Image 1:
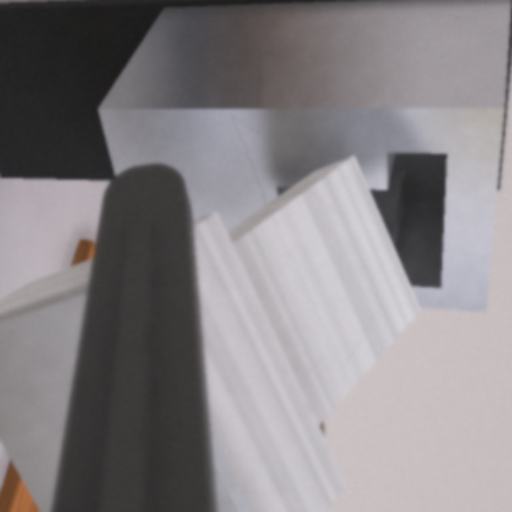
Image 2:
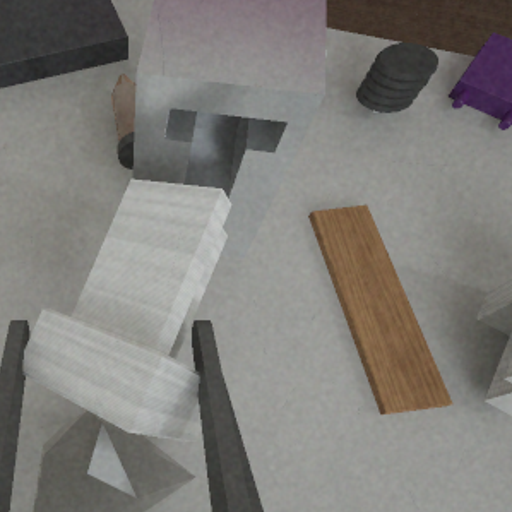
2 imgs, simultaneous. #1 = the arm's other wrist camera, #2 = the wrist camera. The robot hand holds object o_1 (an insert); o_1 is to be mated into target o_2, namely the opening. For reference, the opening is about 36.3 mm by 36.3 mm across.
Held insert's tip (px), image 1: [319, 255]
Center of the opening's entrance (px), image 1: [359, 222]
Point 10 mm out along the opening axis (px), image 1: [353, 250]
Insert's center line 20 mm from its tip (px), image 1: [271, 296]
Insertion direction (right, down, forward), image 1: [0.27, -0.69, 0.67]
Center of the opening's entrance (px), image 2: [215, 160]
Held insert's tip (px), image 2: [193, 210]
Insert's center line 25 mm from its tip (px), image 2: [164, 277]
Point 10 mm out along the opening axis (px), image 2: [212, 182]
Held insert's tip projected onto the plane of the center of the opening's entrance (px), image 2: [199, 170]
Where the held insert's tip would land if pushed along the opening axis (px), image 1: [333, 204]
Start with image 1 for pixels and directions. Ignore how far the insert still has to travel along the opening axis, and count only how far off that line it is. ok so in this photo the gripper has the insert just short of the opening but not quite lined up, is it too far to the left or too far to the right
too far to the left
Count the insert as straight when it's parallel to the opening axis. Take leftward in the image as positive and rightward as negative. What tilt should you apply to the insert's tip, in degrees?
20°
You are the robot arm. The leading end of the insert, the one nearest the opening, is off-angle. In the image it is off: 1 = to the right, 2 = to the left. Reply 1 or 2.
1
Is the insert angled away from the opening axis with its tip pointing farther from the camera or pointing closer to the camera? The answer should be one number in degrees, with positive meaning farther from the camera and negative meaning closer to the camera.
9
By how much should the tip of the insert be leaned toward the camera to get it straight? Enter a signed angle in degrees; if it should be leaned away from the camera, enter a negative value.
9°
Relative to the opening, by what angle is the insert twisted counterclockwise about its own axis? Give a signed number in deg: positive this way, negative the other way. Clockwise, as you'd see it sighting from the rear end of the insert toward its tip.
28
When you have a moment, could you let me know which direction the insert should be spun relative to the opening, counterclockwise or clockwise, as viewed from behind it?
Clockwise
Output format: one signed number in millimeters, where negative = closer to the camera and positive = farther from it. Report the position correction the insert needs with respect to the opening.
3.1
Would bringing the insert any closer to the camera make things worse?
Yes
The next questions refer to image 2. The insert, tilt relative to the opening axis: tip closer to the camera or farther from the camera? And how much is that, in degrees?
16° closer
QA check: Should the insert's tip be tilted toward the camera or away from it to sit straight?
The tip should be tilted 16° away from the camera.
